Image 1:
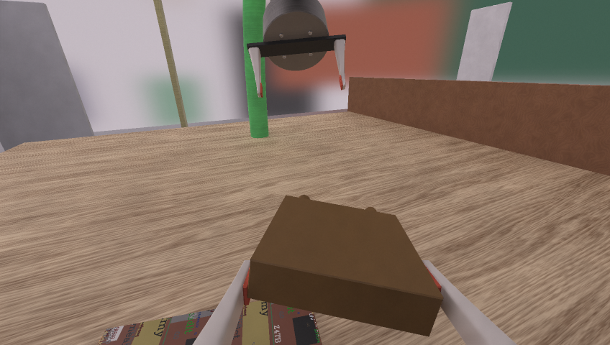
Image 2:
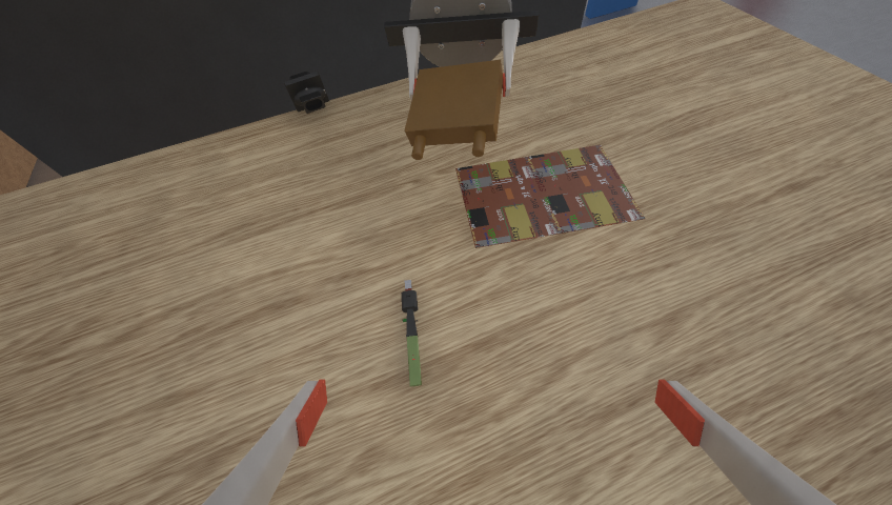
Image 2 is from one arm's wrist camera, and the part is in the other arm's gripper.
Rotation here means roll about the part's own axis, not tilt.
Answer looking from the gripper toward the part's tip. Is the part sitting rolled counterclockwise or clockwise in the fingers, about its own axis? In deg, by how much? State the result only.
clockwise, 9 deg

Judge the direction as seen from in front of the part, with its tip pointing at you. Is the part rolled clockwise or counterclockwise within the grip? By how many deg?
counterclockwise, 9 deg

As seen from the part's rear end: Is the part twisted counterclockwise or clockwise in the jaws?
clockwise

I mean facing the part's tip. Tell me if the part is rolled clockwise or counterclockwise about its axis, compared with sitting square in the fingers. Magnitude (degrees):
counterclockwise, 9 deg
